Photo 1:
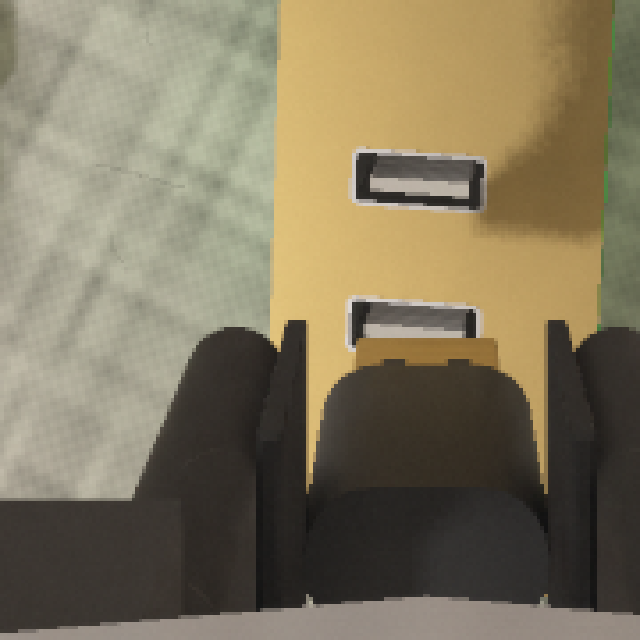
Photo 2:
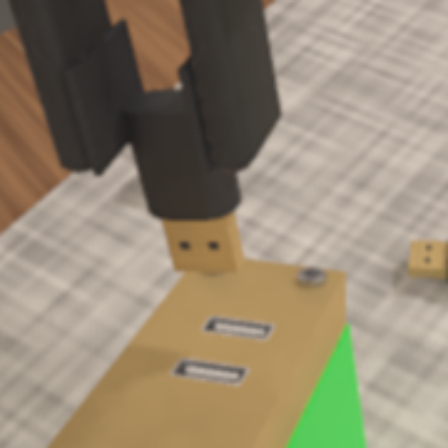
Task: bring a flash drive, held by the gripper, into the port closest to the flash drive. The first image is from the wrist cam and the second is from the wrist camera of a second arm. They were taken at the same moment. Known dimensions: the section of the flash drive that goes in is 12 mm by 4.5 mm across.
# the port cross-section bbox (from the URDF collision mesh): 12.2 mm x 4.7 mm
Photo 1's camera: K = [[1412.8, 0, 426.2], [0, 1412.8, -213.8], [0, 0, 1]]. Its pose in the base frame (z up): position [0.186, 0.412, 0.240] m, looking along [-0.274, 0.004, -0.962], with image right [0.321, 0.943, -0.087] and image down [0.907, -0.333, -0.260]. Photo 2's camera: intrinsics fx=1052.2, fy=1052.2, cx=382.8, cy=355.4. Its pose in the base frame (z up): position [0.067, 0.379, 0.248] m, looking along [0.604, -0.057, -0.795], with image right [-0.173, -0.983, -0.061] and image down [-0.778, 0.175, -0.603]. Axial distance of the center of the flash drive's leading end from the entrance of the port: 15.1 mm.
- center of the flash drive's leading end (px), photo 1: (426, 363)
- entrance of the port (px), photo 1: (413, 328)
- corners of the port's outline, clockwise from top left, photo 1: (351, 299), (477, 310), (475, 357), (350, 347)
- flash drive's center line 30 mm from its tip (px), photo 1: (426, 553)
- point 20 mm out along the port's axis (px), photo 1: (385, 436)
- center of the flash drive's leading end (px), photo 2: (209, 266)
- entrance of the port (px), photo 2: (238, 328)
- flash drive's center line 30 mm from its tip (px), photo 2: (172, 108)
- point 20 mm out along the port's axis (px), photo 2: (230, 233)
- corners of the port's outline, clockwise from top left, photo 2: (211, 317), (273, 325), (265, 339), (202, 330)
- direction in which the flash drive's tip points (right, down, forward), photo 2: [0.10, 0.79, 0.60]
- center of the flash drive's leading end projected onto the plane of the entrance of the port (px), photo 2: (216, 337)
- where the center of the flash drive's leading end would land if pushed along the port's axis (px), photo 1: (443, 289)

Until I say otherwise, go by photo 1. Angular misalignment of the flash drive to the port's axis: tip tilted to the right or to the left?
left

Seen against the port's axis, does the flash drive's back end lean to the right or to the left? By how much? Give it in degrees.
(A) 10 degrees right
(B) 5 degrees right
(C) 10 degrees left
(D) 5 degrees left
B

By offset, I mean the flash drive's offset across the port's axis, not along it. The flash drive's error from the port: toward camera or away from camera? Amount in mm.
Toward camera, 4.6 mm.

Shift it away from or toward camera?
Away

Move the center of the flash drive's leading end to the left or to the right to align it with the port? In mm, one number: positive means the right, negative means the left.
-1.9

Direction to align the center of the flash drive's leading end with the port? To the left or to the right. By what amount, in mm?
left, 1.9 mm

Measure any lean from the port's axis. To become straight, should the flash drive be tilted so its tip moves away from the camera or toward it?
It should be tilted so its tip moves toward the camera.

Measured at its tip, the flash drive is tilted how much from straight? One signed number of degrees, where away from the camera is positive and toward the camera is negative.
+5°

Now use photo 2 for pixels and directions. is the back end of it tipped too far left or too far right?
left
